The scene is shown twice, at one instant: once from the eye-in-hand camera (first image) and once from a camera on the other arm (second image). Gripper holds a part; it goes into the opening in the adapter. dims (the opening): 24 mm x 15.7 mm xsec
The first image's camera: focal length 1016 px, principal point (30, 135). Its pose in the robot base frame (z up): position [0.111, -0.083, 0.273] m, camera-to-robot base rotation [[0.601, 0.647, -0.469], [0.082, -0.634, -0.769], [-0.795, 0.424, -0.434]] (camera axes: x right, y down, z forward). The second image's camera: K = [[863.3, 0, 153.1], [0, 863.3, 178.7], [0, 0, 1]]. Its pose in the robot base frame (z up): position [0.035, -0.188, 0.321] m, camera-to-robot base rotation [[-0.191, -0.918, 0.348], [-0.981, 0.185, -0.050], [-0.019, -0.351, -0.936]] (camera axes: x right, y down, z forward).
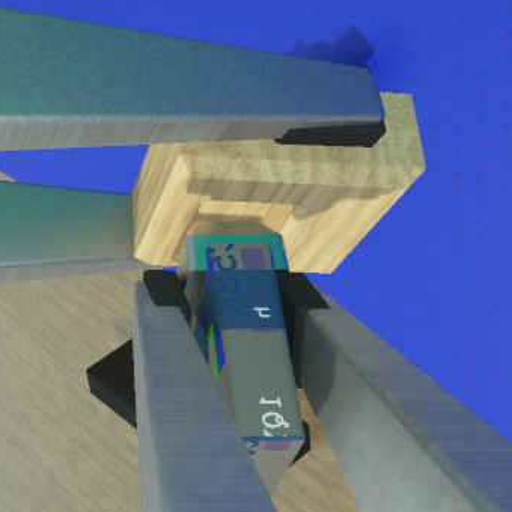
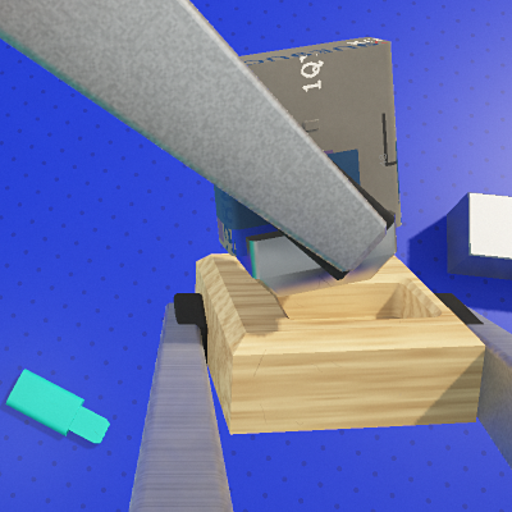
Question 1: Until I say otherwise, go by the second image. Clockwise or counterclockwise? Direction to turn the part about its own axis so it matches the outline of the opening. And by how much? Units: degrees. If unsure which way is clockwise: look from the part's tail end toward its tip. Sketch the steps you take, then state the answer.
Across its tip, its midline runs from (265, 285) to (360, 267)
Matched to the opening, that would run from (264, 284) to (361, 269)
So it's rolled about 5° counterclockwise
So: clockwise, 5°
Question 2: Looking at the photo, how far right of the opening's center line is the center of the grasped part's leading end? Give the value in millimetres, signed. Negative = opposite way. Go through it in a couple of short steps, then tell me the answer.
Tip at (313, 276), opening at (351, 297)
Gap along the axis ≈ 6.1 mm
Pushed straight in, it lands at (310, 311)
Its miss has a component of 39.3 px left
Scale that way ≈ 6.19 px/mm
Offset = 39.3 / 6.19 = 6.3 mm
So: -6.3
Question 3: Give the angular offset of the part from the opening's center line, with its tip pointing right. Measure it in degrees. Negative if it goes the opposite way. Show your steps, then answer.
Tip at (313, 276)
30 mm back along its center line: (297, 92)
If it were straight, that would be at (324, 91)
The difference has a component of 26.6 px left
At about 6.74 px/mm, that's 26.6 / 6.74 = 3.9 mm
Its tail end leans asin(3.9 / 30) = 7° that way, so its tip points right
So: 7
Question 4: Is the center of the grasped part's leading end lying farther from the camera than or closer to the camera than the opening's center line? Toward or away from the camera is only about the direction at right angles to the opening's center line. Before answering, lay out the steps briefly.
The second image: tip at (313, 276), opening at (351, 297)
The first image: tip at (219, 247), opening at (234, 235)
Let g be the gap along the axis, d the offset away from the second image's camera, and s the offset to the right in the second image
s ≈ -6.3 mm
In the second image it looks 2.6 mm out along the axis: 0.92 g + 0.39 d + 0.01 s = 2.6
In the first image it looks -2.5 mm across the axis (right is positive): 0.82 d - 0.58 s = -2.5
Solving: g = 6.1 mm, d = -7.5 mm
So: closer
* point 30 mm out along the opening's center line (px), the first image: (250, 411)
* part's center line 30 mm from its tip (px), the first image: (246, 429)
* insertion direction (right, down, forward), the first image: [0.02, -0.87, 0.49]
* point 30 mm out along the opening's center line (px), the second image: (364, 122)
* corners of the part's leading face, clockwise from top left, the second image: (255, 274), (347, 257), (373, 278), (275, 298)
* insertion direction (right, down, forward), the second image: [-0.01, 0.96, 0.28]
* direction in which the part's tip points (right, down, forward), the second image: [0.13, 0.96, 0.27]
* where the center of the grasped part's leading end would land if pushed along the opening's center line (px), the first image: (216, 213)
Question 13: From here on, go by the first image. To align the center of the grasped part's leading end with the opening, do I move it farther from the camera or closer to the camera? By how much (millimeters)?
farther, 9.5 mm
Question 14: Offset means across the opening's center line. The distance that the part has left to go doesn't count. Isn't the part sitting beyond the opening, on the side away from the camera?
No
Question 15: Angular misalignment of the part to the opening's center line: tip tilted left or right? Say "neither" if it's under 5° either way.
neither
